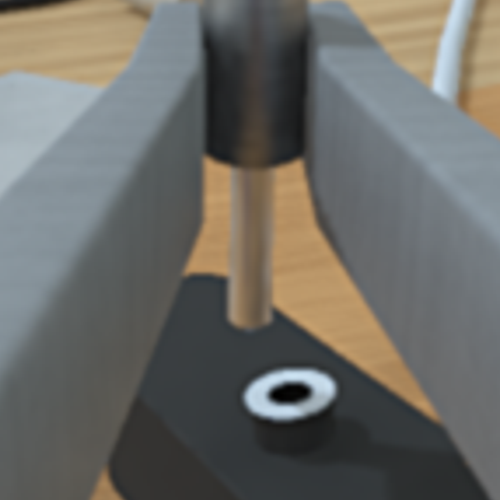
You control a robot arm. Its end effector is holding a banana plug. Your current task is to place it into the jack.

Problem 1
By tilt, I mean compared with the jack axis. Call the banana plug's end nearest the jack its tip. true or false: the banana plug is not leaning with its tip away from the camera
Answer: false
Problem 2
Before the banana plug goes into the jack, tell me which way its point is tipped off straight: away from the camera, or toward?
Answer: Away
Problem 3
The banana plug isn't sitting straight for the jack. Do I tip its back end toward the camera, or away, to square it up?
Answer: Away
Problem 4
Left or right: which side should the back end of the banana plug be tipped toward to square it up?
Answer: Left
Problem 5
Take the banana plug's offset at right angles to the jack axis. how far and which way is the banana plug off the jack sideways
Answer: 2.9 mm left
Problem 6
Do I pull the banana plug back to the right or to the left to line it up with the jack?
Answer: right
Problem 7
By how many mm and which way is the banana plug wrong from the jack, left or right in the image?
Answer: 2.9 mm left
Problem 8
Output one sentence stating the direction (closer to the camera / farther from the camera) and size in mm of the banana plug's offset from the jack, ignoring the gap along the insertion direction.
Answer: The banana plug is 1.1 mm farther from the camera.
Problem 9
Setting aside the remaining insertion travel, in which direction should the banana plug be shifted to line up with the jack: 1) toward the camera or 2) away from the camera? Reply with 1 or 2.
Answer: 1
